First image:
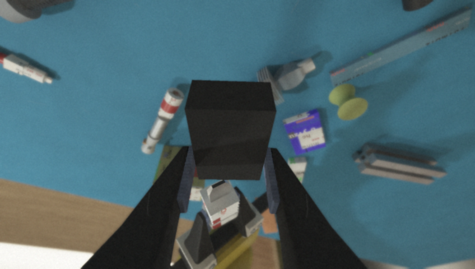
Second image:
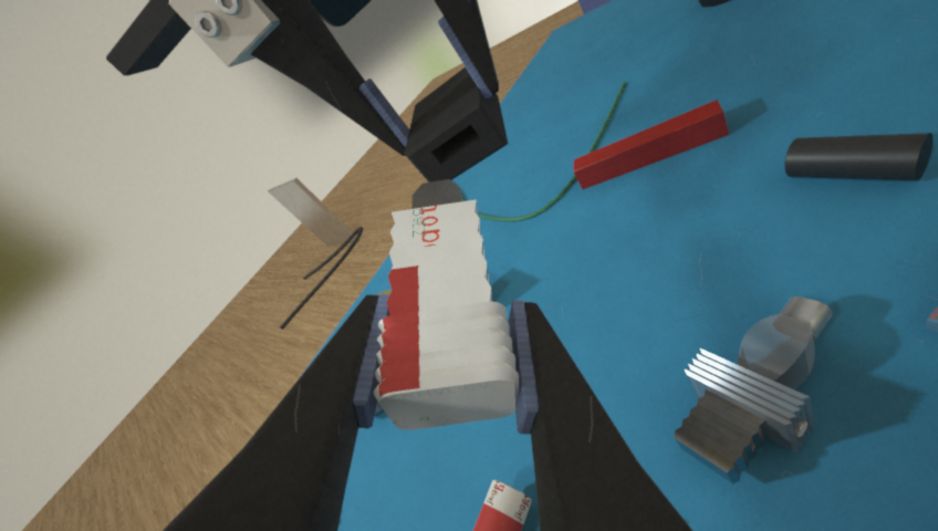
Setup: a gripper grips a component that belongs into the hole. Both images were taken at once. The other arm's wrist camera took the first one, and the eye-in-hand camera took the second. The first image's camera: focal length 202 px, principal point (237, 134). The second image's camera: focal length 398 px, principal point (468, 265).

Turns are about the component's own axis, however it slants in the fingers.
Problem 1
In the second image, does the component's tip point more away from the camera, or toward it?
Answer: away
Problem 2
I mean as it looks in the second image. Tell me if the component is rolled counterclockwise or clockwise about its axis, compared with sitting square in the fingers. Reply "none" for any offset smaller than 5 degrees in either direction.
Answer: counterclockwise
